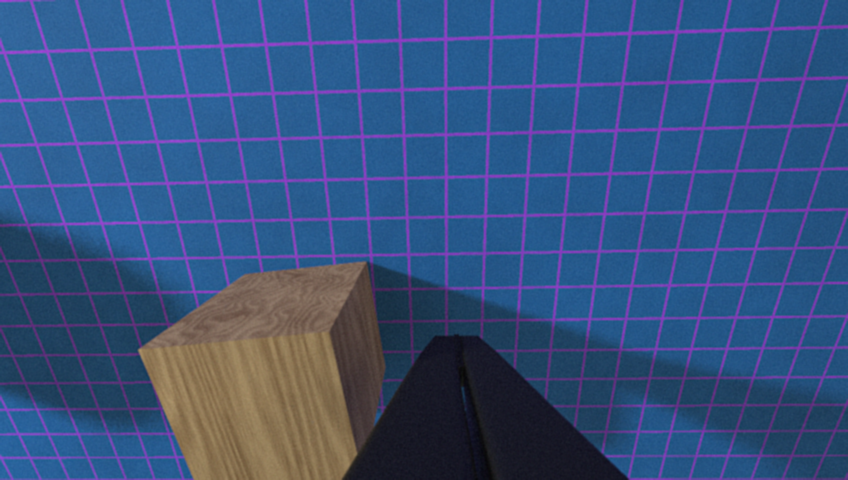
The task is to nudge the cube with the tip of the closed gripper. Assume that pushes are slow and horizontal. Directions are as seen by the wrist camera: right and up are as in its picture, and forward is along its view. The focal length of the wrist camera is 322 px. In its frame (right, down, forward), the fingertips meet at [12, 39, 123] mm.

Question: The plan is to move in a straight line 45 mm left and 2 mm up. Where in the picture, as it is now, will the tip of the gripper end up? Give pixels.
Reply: [338, 338]

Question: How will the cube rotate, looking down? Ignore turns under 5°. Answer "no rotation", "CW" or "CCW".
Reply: CCW

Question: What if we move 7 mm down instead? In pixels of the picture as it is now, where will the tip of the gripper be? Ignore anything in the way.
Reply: [456, 359]
